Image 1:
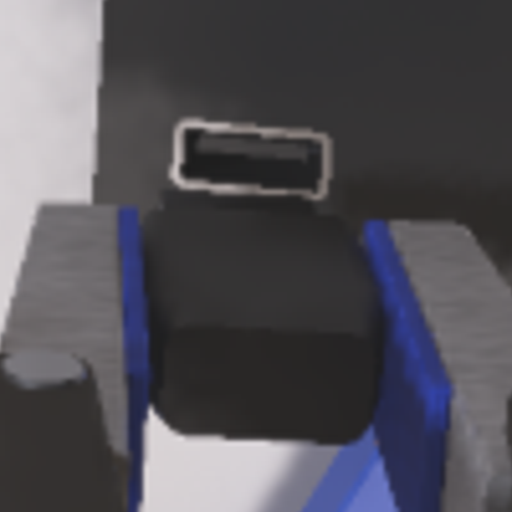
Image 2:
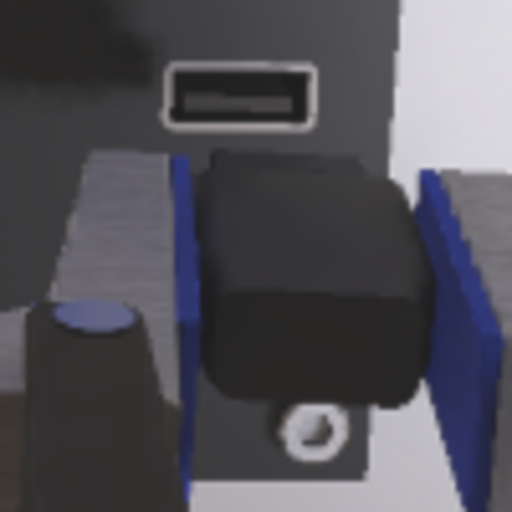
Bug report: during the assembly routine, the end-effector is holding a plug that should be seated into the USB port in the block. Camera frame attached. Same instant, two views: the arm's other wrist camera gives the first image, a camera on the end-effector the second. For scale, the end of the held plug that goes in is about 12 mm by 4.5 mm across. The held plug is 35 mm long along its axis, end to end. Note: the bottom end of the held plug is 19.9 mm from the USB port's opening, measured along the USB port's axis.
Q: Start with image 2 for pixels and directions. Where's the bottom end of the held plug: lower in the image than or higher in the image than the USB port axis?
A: lower

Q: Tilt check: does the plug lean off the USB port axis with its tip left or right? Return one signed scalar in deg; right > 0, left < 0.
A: +8

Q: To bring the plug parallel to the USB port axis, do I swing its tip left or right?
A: left

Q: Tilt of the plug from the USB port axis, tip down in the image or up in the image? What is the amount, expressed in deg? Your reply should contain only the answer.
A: 0 degrees

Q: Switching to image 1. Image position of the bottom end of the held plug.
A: (234, 218)

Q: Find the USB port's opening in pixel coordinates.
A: (251, 160)

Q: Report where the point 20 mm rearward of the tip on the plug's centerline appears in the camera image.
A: (252, 306)

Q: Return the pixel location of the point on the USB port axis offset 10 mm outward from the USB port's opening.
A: (242, 194)

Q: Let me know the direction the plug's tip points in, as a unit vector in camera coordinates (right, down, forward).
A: [0.01, -0.16, 0.99]

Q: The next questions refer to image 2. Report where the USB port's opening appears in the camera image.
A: (240, 96)

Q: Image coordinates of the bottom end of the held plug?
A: (285, 179)

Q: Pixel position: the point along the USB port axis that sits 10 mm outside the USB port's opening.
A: (262, 129)

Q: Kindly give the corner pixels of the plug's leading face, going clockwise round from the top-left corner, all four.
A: (211, 147), (362, 156), (358, 210), (207, 202)

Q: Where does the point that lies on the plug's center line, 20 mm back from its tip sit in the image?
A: (302, 268)

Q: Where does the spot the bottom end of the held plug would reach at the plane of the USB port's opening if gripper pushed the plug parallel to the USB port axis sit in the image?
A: (239, 108)

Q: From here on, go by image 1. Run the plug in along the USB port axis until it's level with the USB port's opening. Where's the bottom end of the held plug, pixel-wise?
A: (252, 148)

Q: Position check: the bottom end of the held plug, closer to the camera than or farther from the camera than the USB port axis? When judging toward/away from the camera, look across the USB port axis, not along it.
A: closer

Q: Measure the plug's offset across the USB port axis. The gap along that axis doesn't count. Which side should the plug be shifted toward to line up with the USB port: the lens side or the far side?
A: the far side
